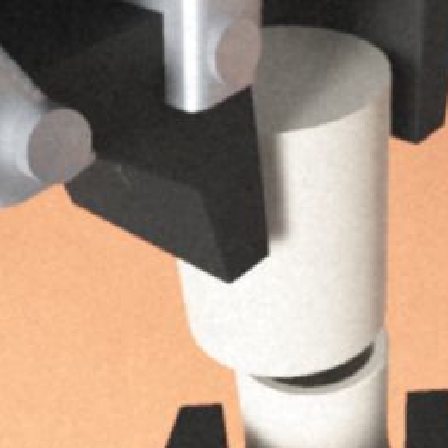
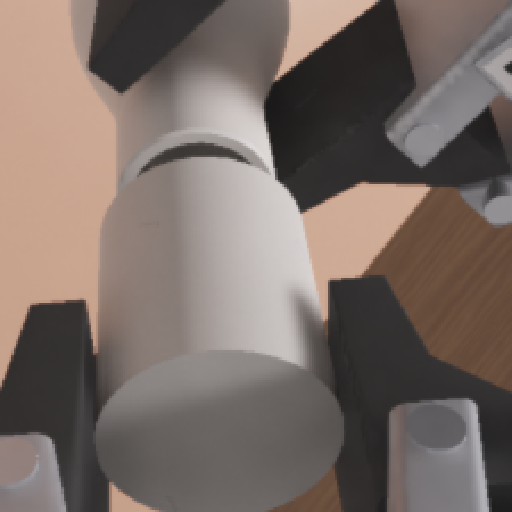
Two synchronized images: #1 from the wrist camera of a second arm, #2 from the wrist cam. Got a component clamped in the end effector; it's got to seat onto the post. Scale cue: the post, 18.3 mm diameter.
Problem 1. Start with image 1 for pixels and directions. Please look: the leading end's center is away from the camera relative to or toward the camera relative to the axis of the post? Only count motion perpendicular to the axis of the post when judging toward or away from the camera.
away
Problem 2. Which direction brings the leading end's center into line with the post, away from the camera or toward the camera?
toward
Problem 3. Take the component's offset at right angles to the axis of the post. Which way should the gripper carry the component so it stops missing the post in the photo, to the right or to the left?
It should carry it to the right.
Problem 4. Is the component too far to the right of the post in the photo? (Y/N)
N
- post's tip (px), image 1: [310, 340]
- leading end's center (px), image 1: [287, 307]
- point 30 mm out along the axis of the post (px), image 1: [297, 107]
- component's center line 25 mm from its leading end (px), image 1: [271, 113]
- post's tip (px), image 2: [197, 197]
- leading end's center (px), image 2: [201, 238]
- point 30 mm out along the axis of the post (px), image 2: [215, 394]
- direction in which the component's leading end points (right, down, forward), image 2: [-0.04, -0.57, 0.82]
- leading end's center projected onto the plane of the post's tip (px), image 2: [199, 219]
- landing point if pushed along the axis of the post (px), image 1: [288, 329]
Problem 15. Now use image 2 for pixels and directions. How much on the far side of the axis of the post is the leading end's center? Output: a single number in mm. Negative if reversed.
3
